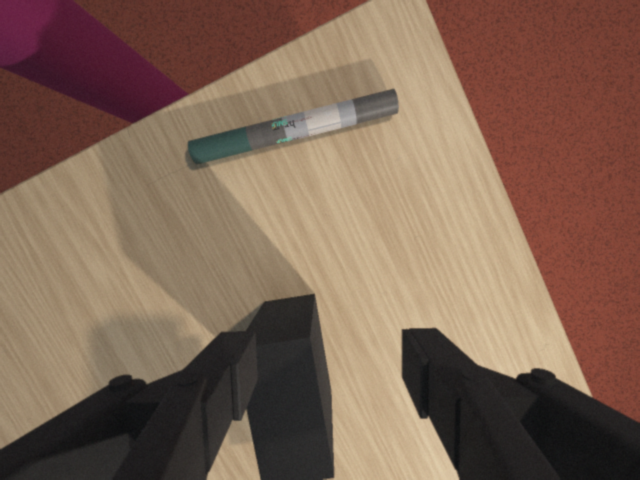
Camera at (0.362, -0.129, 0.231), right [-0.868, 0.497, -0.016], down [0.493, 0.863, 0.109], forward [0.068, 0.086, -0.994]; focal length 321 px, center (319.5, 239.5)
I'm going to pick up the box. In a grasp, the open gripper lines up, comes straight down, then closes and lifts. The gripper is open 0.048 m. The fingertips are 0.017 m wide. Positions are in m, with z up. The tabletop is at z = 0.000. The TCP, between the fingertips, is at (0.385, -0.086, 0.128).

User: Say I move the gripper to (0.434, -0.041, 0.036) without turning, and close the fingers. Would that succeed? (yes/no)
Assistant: yes
